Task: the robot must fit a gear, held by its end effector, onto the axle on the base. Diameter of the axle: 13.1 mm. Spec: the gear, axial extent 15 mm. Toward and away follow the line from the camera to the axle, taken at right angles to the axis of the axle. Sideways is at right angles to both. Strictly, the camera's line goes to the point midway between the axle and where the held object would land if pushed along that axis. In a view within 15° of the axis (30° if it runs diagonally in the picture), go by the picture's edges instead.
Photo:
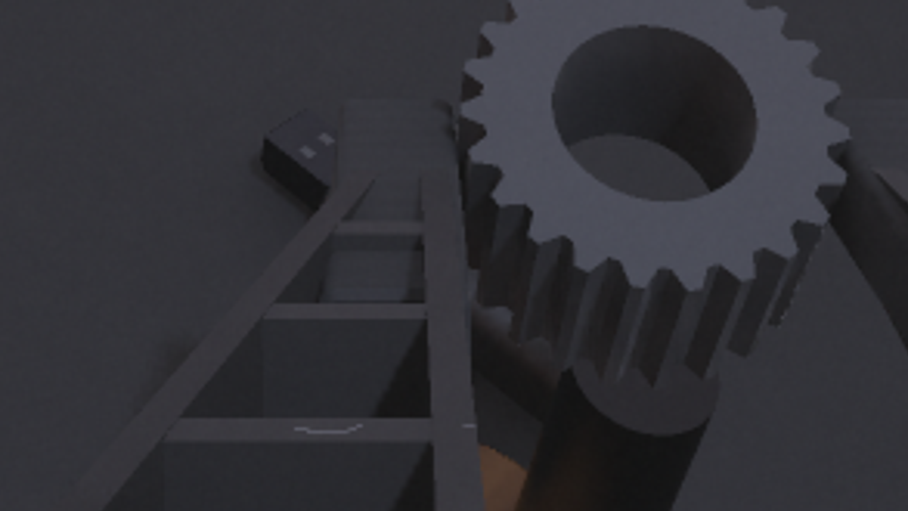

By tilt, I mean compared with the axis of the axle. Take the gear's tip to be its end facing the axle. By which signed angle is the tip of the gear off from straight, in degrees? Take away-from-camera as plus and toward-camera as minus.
+15°
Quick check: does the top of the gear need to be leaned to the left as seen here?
No.
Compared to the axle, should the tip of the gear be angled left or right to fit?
Left.
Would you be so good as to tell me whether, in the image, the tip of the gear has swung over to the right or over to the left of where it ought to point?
It has swung 2° over to the right.
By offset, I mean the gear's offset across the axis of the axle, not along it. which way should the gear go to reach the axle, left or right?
right
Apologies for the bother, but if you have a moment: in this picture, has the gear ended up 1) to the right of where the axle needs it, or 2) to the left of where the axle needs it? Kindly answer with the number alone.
2
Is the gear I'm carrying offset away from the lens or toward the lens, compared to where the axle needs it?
It's offset toward the lens.
